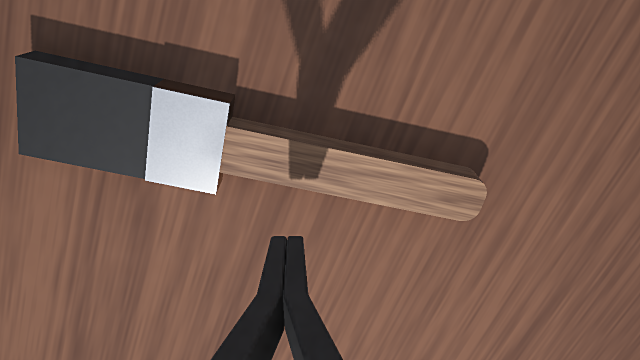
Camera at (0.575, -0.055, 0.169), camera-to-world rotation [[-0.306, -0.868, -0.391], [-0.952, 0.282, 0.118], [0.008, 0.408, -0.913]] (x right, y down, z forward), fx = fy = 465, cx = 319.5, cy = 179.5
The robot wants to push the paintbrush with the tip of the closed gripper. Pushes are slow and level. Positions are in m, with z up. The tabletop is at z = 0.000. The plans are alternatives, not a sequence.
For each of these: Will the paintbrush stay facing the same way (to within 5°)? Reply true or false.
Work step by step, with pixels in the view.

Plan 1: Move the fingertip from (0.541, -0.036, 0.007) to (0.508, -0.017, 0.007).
Center of mass: (230, 145)
Path: (295, 92) to (275, 187)
Looking along the push, its line passes 0.019 m left of the center of mass.
Pushing on the left turns it clockwise.
Answer: false

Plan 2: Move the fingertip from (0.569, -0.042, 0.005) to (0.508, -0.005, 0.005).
Center of mass: (230, 145)
Path: (284, 6) to (249, 195)
Looking along the push, its line passes 0.010 m left of the center of mass.
Pushing on the left turns it clockwise.
Answer: false

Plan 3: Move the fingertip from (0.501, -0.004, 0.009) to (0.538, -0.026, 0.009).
Center of mass: (230, 145)
Path: (251, 214) to (271, 110)
Looking along the push, its line passes 0.012 m right of the center of mass.
Pushing on the right turns it counterclockwise.
Answer: false

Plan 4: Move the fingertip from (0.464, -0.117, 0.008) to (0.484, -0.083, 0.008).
Center of mass: (230, 145)
Path: (554, 214) to (458, 194)
The line of the push goes through the center of mass.
That leaves almost no lever to turn it.
Answer: true

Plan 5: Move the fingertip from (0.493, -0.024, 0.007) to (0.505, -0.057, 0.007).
Center of mass: (230, 145)
Path: (306, 216) to (381, 166)
Looking along the push, its line passes 0.040 m right of the center of mass.
Pushing on the right turns it counterclockwise.
Answer: false
